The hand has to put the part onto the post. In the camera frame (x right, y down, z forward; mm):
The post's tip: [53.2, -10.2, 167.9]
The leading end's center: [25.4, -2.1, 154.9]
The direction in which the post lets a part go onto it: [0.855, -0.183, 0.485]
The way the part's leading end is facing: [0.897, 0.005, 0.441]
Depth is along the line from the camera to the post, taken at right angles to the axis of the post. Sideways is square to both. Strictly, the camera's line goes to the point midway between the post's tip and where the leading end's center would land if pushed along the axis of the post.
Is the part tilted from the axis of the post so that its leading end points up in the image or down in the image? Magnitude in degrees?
down, 11°
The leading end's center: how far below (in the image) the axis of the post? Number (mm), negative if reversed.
2.0
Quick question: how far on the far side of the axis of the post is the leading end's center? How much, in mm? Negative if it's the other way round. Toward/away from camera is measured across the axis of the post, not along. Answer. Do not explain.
2.6
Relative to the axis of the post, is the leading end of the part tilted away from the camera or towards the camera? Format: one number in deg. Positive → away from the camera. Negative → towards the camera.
-2
